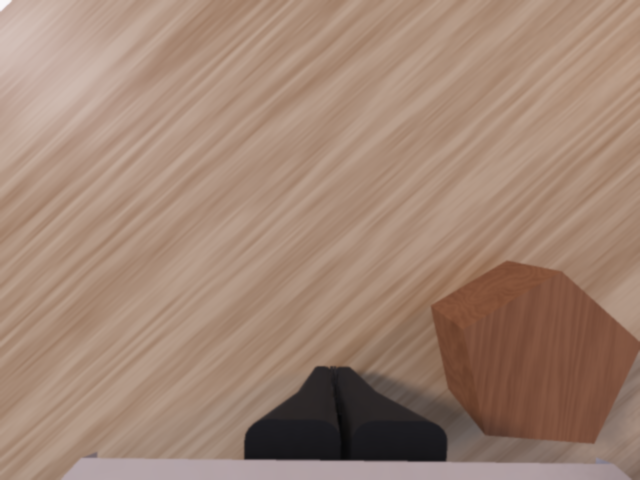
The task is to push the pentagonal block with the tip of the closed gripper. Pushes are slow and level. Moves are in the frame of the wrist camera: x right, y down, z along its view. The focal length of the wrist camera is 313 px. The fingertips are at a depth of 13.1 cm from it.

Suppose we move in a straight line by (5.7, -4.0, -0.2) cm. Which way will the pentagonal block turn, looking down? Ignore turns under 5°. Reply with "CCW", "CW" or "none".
CW
